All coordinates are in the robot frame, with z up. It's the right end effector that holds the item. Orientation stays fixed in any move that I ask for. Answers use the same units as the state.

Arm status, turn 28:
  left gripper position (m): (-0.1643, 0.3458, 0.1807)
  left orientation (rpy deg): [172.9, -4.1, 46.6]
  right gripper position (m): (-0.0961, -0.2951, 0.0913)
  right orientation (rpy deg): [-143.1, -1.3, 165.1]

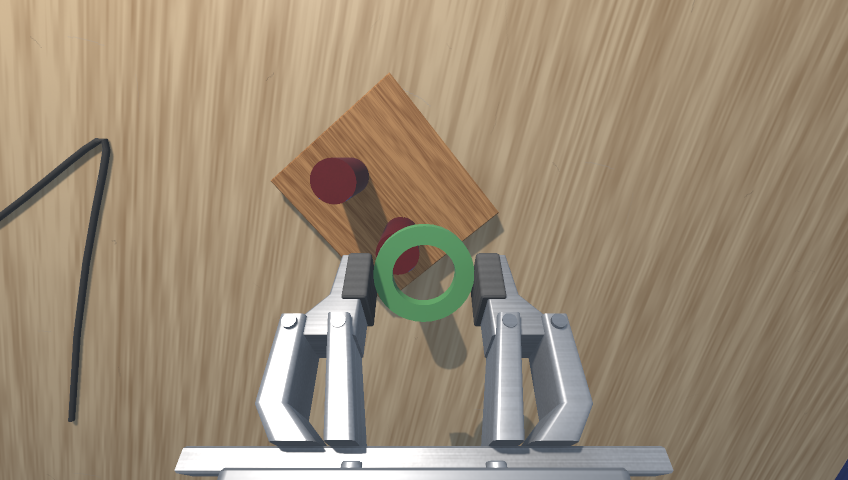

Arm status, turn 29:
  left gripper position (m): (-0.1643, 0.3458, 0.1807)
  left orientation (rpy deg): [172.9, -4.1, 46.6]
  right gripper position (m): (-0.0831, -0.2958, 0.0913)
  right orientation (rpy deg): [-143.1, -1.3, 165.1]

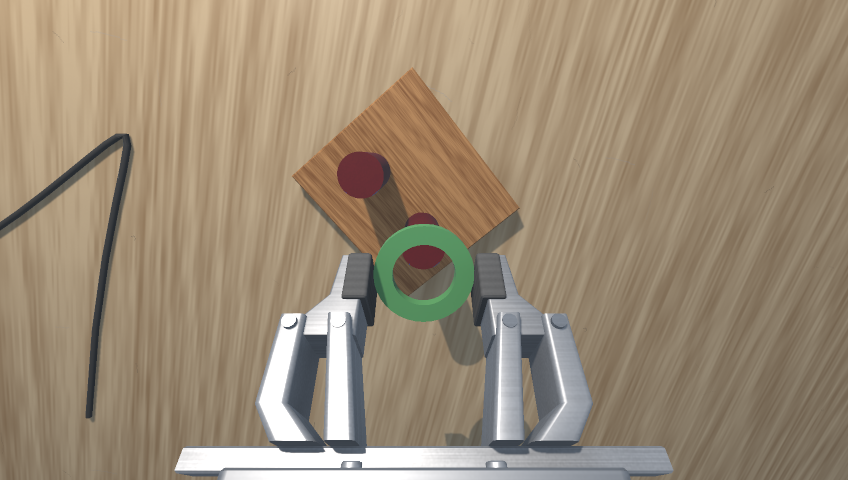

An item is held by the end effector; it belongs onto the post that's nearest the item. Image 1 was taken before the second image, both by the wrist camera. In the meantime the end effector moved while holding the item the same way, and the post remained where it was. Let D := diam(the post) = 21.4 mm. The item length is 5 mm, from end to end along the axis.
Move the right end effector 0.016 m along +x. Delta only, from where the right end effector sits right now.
(0.0160, 0.0000, 0.0000)
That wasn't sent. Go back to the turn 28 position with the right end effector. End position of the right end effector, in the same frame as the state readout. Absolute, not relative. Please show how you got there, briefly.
Now at (-0.0831, -0.2958, 0.0913)
Move by (-0.0130, 0.0007, 0.0000)
x: -0.0831 - 0.0130 = -0.0961
y: -0.2958 + 0.0007 = -0.2951
z: 0.0913 + 0.0000 = 0.0913
=> (-0.0961, -0.2951, 0.0913)
